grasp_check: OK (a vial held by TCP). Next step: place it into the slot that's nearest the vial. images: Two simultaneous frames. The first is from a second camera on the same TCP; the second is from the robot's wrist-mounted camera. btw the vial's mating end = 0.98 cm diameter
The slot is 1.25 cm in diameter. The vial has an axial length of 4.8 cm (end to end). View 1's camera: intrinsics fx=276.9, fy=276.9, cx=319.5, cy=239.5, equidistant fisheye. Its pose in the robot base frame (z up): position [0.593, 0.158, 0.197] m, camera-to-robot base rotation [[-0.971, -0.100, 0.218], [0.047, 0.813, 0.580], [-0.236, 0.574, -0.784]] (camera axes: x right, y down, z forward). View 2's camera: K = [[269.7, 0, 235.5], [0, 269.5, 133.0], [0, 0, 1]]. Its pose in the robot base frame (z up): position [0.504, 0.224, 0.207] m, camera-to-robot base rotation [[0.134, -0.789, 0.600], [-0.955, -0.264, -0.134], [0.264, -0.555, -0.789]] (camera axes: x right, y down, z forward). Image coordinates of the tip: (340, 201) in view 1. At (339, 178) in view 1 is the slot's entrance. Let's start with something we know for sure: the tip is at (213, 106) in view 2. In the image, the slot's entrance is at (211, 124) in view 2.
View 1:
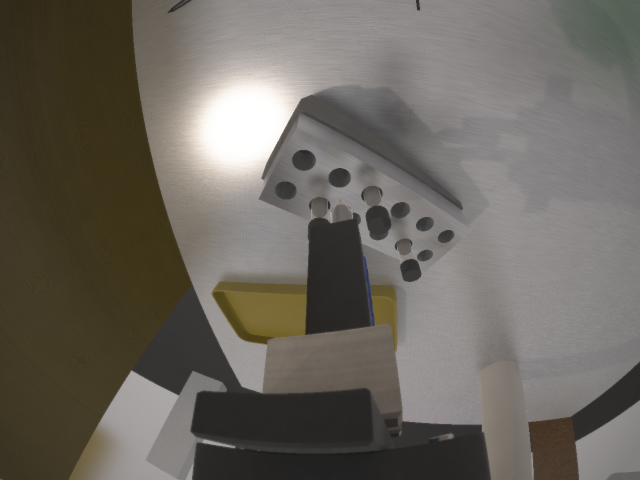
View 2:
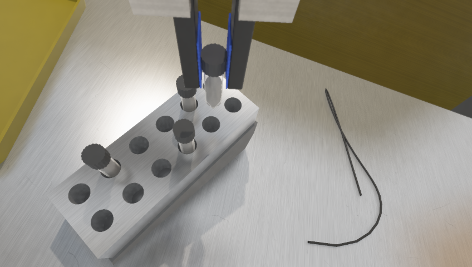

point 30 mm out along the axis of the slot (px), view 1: (343, 212)
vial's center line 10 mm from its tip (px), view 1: (341, 214)
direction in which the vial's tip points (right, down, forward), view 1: [0.00, -0.69, 0.72]
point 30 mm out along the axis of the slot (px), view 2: (211, 102)
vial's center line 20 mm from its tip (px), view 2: (213, 88)
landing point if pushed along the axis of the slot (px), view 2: (213, 123)
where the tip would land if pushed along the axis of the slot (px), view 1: (337, 176)
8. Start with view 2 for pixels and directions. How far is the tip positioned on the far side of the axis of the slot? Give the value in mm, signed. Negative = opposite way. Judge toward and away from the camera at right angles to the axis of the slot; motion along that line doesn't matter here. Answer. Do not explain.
+0.6
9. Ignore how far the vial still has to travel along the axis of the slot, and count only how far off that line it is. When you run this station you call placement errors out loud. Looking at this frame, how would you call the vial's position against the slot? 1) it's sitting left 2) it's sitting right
2
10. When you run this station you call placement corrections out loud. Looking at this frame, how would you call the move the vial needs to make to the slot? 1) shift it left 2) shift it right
1
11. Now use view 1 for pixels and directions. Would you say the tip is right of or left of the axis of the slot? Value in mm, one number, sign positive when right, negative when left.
-0.8
